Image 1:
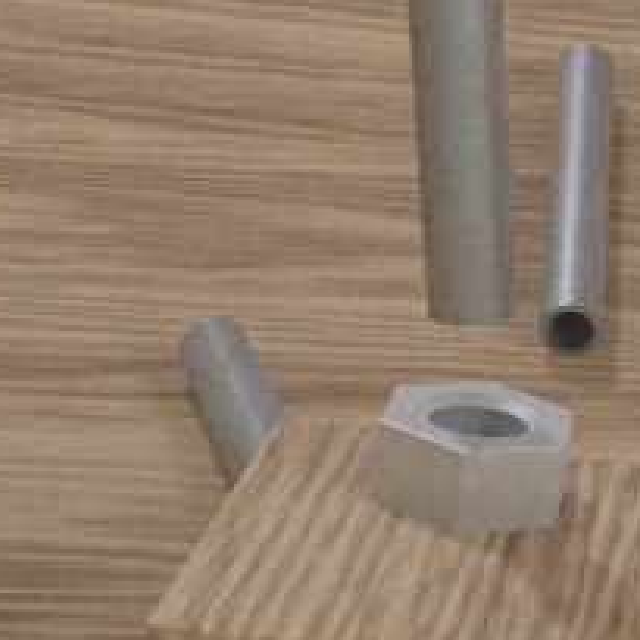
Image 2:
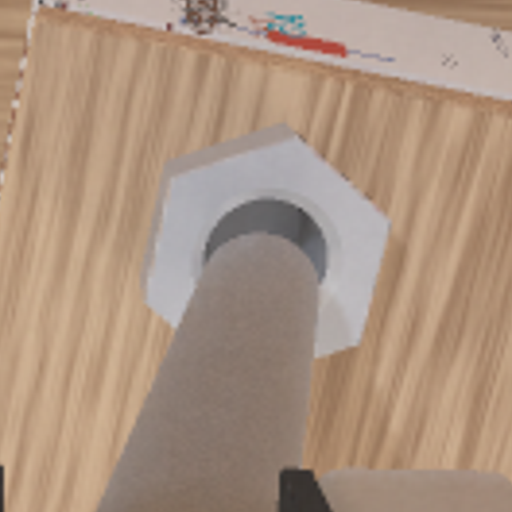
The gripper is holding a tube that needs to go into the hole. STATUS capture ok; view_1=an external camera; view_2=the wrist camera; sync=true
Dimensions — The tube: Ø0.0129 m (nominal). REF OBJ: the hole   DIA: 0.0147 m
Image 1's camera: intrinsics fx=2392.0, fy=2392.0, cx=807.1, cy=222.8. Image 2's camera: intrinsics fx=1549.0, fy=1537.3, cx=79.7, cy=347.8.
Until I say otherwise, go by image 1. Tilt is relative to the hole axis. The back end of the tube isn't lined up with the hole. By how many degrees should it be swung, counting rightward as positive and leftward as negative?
+10°

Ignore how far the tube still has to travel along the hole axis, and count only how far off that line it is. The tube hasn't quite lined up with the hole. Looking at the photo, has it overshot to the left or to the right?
It has overshot to the left.
